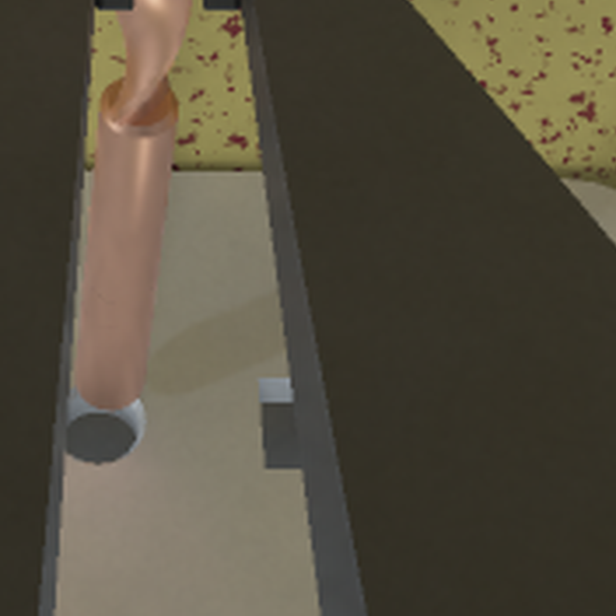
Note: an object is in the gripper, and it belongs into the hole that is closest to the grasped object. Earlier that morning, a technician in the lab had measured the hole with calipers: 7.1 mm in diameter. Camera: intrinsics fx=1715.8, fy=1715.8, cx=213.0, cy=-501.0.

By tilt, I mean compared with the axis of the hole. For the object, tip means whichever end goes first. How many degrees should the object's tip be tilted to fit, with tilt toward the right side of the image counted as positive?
2°

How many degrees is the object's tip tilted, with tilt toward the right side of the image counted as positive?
-2°

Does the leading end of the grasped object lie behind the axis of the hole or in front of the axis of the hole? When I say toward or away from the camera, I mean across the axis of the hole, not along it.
Behind

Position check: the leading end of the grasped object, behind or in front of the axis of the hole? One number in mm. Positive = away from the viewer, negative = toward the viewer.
2.7

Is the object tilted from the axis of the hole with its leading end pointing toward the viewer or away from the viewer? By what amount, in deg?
6° away

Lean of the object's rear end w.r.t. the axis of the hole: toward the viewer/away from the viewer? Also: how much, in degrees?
6° toward

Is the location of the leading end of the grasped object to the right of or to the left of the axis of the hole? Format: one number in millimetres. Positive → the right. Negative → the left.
0.8

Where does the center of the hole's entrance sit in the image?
(98, 421)

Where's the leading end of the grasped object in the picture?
(109, 381)

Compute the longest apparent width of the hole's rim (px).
81

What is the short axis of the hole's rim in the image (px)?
71

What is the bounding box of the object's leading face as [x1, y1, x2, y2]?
[81, 355, 137, 408]

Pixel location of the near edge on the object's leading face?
(108, 408)

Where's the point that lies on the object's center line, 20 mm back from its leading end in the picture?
(125, 232)

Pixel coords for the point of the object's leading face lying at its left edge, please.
(81, 380)

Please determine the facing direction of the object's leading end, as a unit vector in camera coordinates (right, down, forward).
[-0.10, 0.87, 0.49]

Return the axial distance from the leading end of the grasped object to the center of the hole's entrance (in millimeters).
1.7

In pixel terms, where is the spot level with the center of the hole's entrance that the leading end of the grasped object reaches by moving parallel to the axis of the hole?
(109, 395)

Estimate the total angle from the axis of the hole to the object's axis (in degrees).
6

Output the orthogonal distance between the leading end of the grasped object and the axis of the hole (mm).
2.8
